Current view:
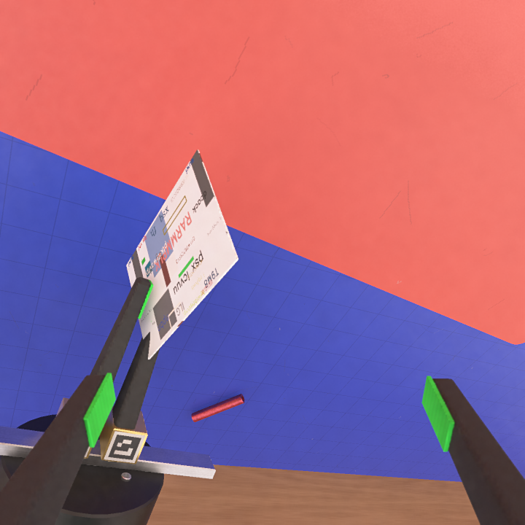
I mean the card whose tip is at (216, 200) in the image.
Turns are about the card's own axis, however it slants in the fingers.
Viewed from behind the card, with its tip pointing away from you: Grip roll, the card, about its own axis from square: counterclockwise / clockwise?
clockwise
